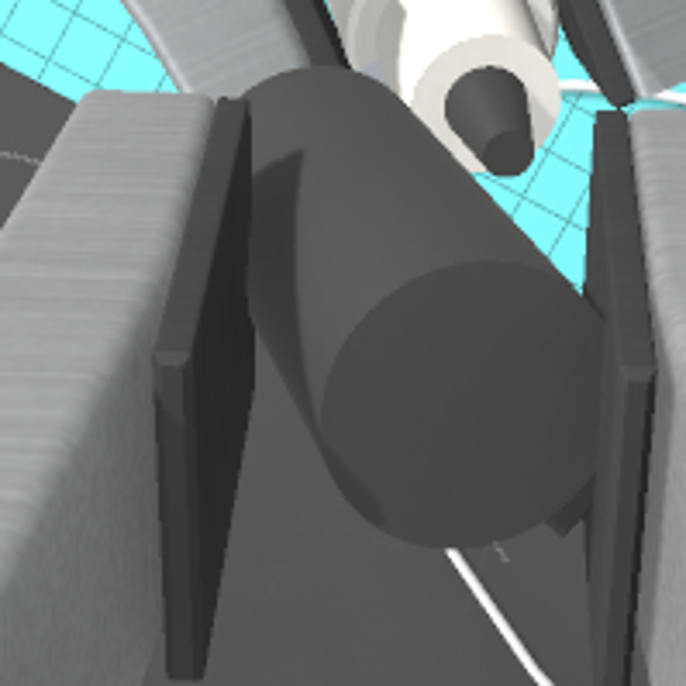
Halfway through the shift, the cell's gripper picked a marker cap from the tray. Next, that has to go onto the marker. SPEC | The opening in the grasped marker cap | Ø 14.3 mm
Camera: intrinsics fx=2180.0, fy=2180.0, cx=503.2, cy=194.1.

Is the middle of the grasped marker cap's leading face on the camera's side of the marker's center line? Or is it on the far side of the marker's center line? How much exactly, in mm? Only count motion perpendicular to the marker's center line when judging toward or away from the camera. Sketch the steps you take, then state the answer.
Leading end at (314, 179), marker at (508, 154)
Gap along the axis ≈ 2.0 mm
Pushed straight on, it lands at (310, 166)
Its miss has a component of 58.0 px towards the camera
Scale that way ≈ 12.16 px/mm
Offset = 58.0 / 12.16 = 4.8 mm
=> Camera's side, 4.8 mm

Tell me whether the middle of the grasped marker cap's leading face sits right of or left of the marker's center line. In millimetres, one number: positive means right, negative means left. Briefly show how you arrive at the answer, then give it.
Leading end at (314, 179), marker at (508, 154)
Gap along the axis ≈ 2.0 mm
Pushed straight on, it lands at (310, 166)
Its miss has a component of 189.8 px left
Scale that way ≈ 14.0 px/mm
Offset = 189.8 / 14.0 = 13.6 mm
=> -13.6

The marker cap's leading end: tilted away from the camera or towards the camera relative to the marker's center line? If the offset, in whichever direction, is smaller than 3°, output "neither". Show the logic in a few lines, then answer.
If it were straight, the marker cap would be seen about 29° from end-on
It's seen about 21° from end-on
Its back end leans 29 - 21 = 8° towards the camera, so its leading end points away from the camera
=> Away

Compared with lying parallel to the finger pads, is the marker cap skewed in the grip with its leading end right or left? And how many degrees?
Left, 16°
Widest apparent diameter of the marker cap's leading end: 238 px
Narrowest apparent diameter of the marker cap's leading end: 220 px
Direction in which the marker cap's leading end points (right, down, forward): [-0.29, -0.31, 0.91]
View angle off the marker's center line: 31°
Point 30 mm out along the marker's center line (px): (613, 384)
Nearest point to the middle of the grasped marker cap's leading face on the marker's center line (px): (514, 167)
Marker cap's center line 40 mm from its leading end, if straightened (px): (414, 526)
